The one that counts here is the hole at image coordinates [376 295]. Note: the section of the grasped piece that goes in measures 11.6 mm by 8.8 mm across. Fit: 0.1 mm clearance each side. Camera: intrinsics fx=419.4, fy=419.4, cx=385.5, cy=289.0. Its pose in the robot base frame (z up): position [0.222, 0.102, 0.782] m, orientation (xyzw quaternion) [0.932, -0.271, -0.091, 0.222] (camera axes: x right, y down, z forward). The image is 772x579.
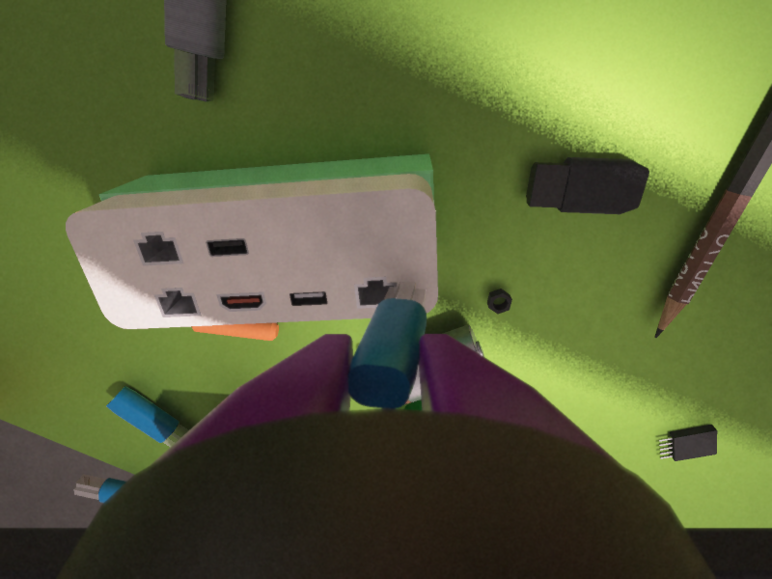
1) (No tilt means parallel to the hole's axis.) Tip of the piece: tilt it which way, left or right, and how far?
7° to the left
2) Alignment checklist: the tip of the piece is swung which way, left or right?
right
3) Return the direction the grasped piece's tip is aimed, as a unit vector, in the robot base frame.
[0.05, -0.15, -0.99]
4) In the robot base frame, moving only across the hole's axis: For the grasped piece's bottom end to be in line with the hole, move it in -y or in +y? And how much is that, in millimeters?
4.6 mm +y
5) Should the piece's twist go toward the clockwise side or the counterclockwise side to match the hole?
counterclockwise
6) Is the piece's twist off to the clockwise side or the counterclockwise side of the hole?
clockwise
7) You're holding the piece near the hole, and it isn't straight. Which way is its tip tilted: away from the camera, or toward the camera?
away
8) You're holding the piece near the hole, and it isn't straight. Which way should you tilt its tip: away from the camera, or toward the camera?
toward
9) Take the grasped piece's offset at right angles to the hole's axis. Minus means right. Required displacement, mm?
10.1 mm
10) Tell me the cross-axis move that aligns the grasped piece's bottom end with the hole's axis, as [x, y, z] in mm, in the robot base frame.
[-9.1, 4.6, 0.0]
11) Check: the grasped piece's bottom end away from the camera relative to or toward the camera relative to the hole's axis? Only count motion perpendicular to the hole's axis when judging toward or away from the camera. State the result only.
toward
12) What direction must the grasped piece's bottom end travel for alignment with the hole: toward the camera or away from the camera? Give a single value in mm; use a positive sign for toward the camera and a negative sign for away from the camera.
-1.7
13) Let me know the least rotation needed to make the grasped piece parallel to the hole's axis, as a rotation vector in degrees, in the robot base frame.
[9, 3, 0]
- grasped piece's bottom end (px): [407, 297]
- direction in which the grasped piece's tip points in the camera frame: [0.17, -0.36, 0.92]
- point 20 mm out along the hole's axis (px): [371, 328]
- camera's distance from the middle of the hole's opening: 13.9 cm
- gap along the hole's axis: 2.7 mm
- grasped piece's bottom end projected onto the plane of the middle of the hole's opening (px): [407, 293]
